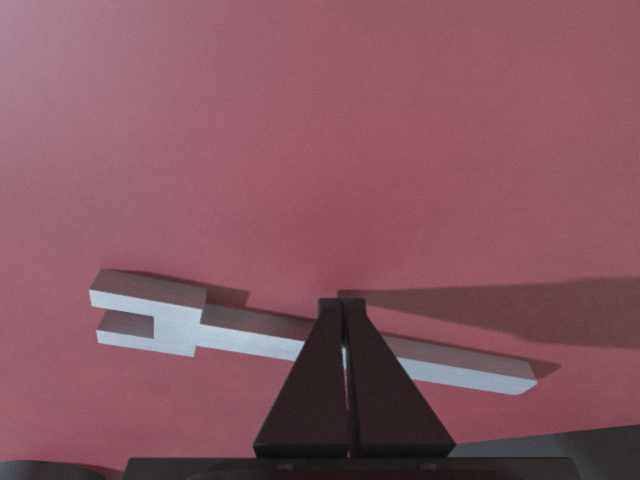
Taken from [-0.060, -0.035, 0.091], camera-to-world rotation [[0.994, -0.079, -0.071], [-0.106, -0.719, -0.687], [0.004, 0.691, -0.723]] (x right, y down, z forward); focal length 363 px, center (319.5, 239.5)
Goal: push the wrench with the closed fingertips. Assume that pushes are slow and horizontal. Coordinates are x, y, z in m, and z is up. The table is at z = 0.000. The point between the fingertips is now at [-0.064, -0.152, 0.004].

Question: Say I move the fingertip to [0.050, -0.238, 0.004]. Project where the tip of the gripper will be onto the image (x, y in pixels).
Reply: [564, 385]

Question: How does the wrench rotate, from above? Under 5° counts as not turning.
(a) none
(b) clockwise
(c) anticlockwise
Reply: a

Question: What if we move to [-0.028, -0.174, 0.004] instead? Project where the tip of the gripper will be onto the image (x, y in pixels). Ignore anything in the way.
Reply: [427, 327]

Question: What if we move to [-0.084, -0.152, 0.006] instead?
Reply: [289, 310]
